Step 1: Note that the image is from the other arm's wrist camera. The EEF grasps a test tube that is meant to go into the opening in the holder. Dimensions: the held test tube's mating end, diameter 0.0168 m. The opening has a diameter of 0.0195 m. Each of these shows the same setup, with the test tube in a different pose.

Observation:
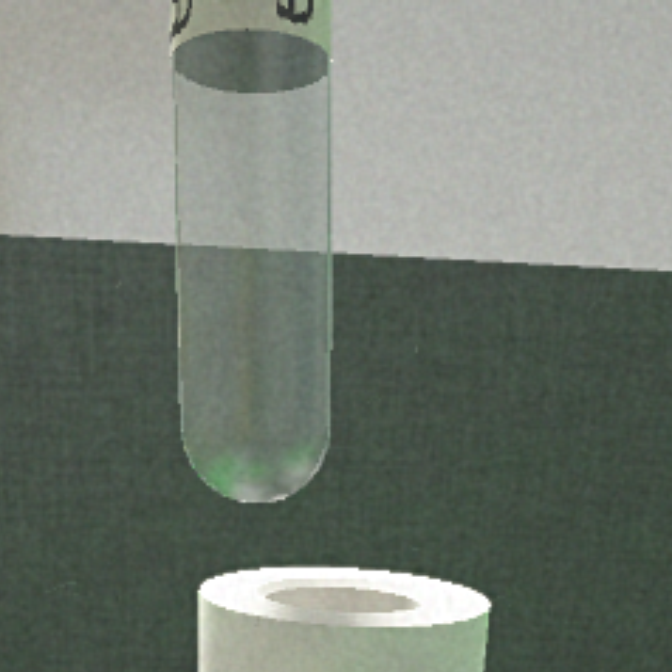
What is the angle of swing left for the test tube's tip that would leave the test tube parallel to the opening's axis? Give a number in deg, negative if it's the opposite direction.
3
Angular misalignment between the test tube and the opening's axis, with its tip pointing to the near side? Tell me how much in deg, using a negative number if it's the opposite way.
6
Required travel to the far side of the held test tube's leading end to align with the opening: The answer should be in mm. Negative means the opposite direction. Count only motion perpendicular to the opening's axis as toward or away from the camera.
6
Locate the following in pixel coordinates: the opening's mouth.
[344, 593]

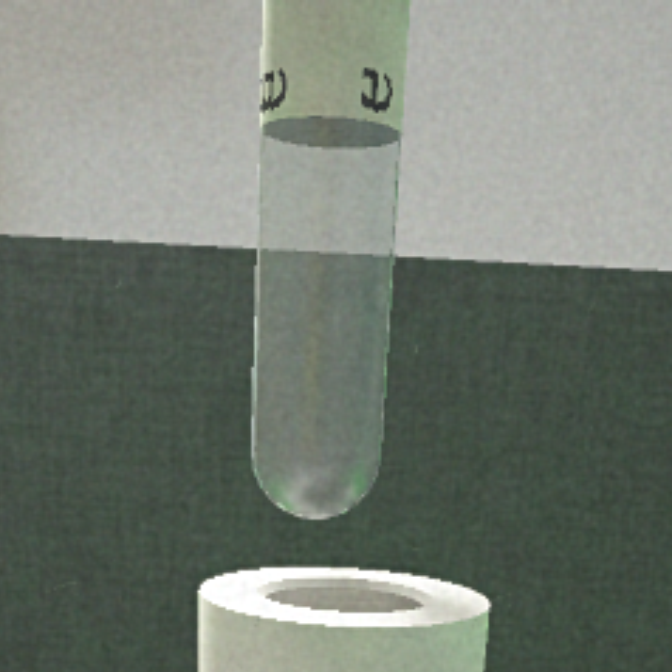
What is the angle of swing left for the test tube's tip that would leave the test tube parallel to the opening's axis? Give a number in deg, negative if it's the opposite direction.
0
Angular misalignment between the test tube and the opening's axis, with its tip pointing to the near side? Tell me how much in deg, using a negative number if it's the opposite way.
0
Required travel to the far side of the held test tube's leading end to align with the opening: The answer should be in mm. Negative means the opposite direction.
-13
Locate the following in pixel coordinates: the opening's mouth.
[344, 593]

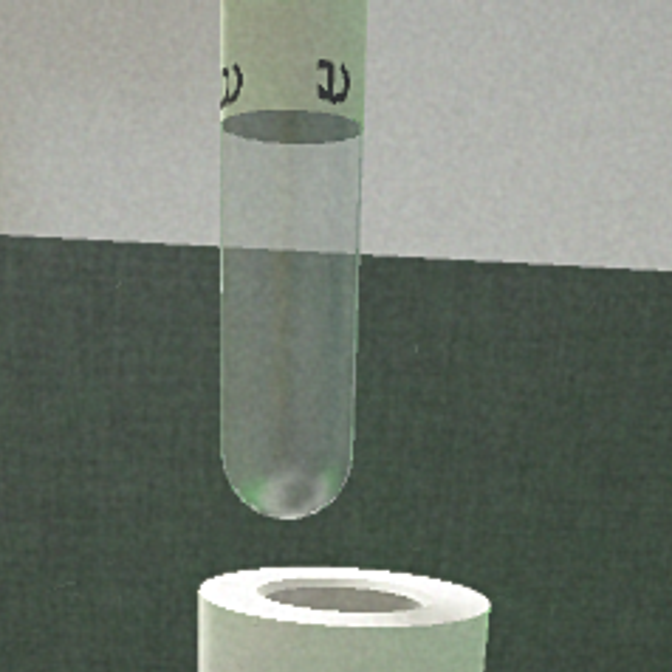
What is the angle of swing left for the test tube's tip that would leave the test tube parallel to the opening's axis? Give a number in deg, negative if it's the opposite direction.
1
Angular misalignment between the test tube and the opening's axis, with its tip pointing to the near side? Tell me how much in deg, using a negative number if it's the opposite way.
1
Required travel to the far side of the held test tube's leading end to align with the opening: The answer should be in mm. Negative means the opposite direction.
-11
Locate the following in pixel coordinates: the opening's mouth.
[344, 593]

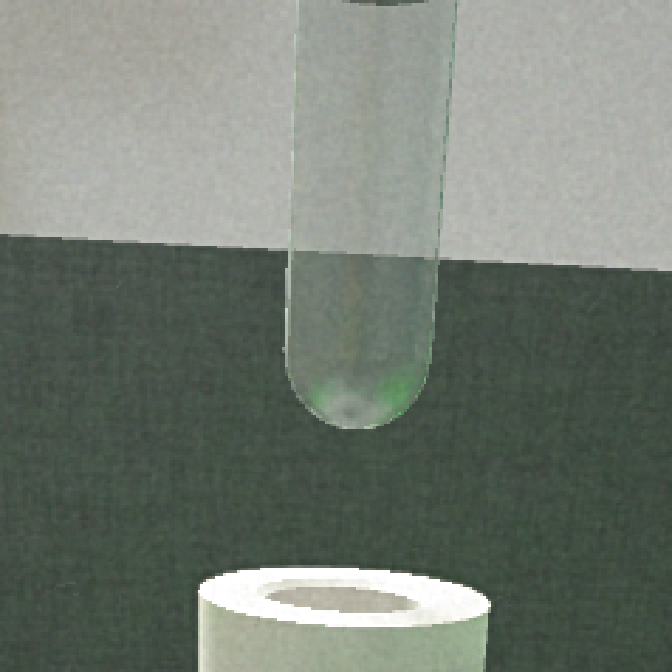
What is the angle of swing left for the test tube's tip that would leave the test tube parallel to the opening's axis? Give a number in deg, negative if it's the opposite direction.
0
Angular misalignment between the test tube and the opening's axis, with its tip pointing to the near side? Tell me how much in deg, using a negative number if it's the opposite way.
0
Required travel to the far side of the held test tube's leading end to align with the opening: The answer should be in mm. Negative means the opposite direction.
0
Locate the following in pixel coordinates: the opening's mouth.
[344, 593]

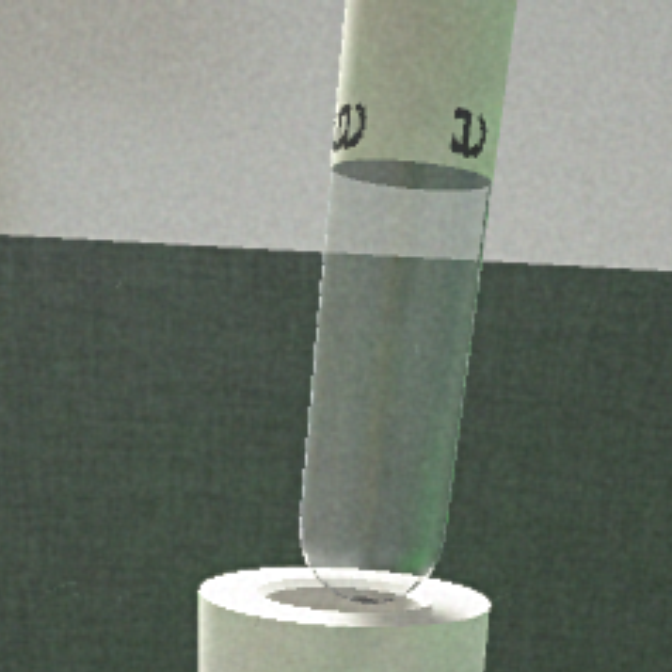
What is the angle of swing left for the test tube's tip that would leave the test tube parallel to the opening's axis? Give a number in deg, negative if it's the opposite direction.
-3
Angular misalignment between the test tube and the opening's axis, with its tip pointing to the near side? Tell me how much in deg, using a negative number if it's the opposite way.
-1
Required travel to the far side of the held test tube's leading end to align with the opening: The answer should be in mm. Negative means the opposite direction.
5
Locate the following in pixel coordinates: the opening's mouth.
[344, 593]

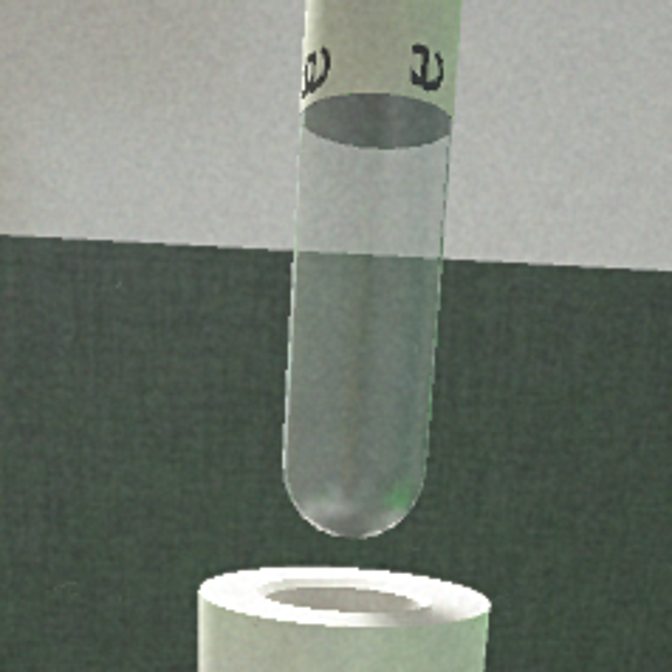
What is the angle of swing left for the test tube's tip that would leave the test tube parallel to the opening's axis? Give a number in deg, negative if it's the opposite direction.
0
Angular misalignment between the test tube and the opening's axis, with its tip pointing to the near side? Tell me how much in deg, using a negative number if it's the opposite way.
7
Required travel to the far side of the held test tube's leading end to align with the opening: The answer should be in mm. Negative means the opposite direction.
2
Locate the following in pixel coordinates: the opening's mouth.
[344, 593]

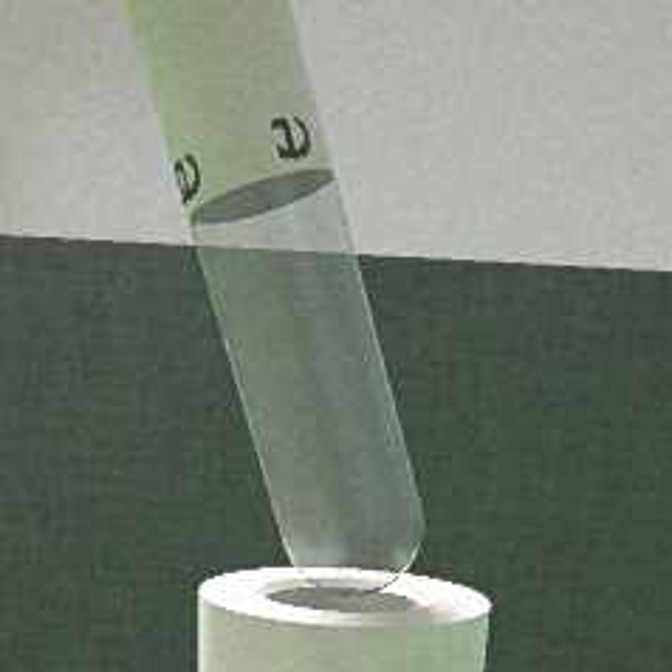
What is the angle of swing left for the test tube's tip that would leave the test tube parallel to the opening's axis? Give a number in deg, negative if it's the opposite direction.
19
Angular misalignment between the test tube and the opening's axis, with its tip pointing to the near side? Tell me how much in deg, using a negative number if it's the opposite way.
1
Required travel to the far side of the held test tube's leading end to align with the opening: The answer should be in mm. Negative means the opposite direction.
1
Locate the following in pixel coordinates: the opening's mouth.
[344, 593]
